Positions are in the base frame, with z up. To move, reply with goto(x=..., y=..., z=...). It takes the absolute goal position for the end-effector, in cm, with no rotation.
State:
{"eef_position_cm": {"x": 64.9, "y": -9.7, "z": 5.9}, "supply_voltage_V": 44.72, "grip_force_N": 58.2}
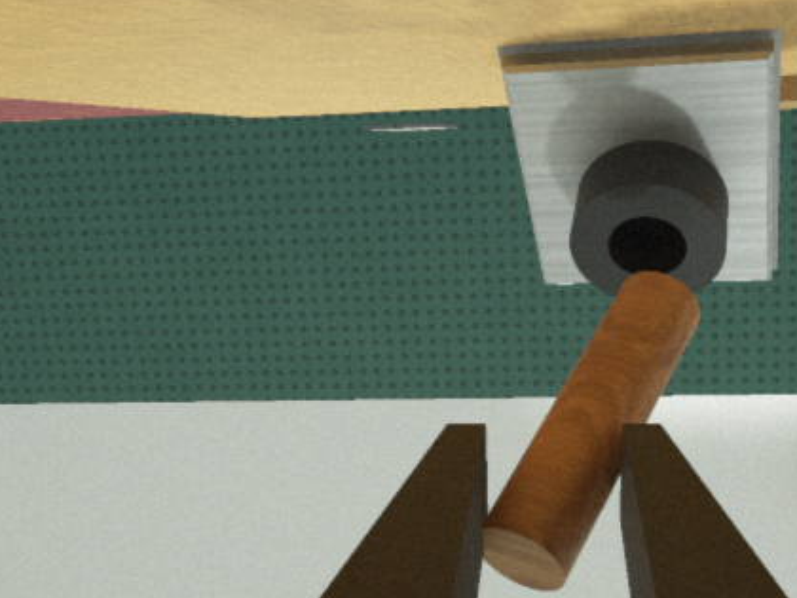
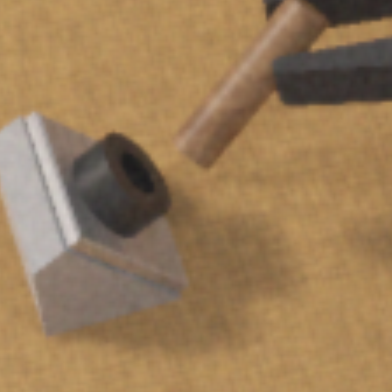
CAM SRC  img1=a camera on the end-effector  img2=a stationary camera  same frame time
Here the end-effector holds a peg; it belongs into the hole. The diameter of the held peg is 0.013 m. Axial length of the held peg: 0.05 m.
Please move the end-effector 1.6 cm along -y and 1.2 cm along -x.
goto(x=63.7, y=-11.3, z=5.9)
